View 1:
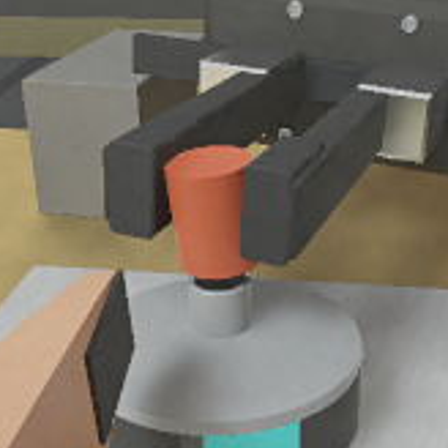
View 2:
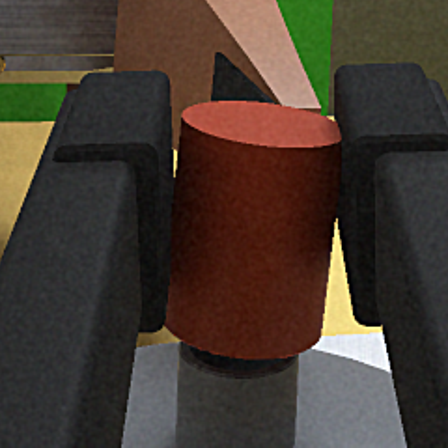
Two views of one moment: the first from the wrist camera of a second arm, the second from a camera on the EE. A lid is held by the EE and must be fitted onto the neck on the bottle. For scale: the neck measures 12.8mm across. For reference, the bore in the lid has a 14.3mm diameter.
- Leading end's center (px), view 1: (221, 260)
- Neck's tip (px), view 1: (219, 279)
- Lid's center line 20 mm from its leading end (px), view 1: (208, 168)
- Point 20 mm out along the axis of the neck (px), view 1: (215, 186)
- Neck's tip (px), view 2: (238, 346)
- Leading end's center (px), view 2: (240, 324)
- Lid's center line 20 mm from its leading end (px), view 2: (262, 136)
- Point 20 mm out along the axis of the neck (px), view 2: (245, 163)
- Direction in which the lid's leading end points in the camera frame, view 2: [-0.11, 0.99, 0.10]
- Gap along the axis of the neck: 3.4 mm
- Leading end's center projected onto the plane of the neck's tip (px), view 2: (239, 354)
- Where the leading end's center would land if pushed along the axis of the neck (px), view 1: (222, 275)

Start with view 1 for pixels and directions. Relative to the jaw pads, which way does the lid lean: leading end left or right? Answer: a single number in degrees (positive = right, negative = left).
8

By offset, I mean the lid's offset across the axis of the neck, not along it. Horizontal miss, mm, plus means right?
0.6 mm

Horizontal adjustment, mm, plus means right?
-0.6 mm

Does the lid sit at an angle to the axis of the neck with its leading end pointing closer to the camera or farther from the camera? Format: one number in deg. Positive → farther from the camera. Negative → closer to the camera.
1

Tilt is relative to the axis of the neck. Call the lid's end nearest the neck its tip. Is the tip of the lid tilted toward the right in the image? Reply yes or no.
yes

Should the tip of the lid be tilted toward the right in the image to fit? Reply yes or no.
no

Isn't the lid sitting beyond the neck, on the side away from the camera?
Yes
